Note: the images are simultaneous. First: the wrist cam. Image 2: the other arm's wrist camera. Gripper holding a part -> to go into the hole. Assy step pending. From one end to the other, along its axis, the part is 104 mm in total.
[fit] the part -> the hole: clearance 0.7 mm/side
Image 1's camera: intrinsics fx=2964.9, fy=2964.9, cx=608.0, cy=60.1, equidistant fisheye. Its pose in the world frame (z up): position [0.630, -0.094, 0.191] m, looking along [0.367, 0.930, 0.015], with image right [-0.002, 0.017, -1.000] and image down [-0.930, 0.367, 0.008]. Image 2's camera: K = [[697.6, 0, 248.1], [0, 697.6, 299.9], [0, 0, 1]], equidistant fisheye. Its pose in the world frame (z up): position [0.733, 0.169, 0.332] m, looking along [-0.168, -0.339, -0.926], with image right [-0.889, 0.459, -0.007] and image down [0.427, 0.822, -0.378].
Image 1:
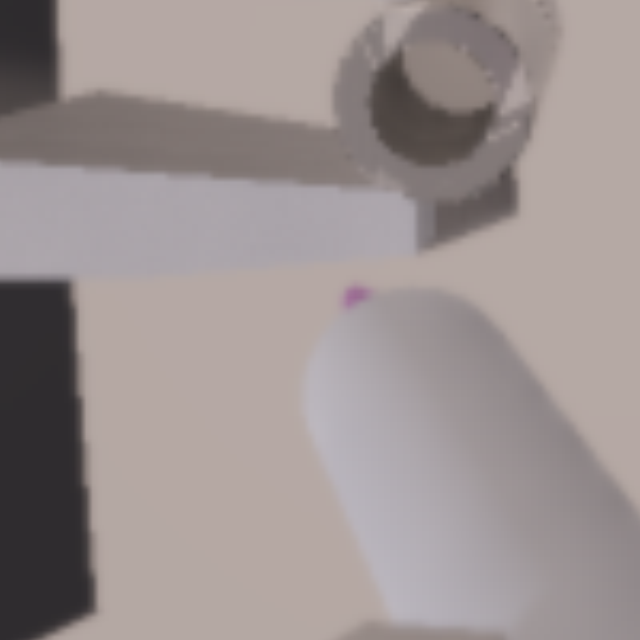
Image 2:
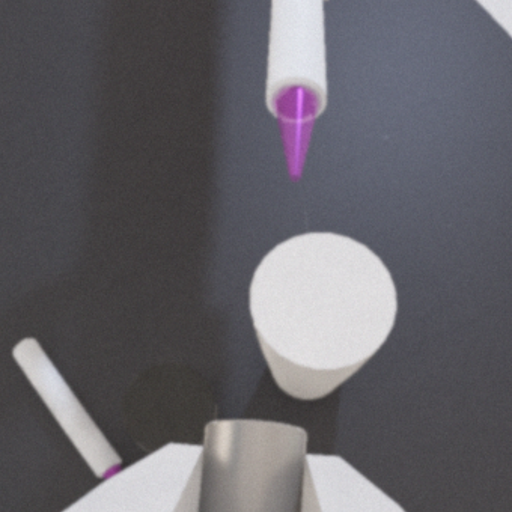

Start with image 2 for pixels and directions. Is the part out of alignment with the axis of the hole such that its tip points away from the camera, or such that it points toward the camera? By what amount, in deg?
Toward, 15°
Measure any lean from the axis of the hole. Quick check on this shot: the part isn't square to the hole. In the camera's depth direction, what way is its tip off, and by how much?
Toward the camera, 15°
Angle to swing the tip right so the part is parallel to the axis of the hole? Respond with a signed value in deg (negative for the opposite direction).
-1
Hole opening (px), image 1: (433, 104)
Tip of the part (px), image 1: (356, 298)
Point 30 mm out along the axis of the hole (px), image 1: (391, 180)
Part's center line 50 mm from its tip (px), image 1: (479, 507)
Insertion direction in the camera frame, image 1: [0.05, -0.18, 0.98]
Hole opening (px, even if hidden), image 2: (256, 429)
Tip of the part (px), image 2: (295, 178)
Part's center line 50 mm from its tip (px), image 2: (297, 42)
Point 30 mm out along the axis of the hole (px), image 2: (268, 272)
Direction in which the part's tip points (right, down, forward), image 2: [-0.06, 0.81, -0.58]
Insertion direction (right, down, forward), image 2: [-0.08, 0.94, -0.34]
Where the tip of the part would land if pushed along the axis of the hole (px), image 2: (278, 430)
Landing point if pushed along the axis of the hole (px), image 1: (432, 147)
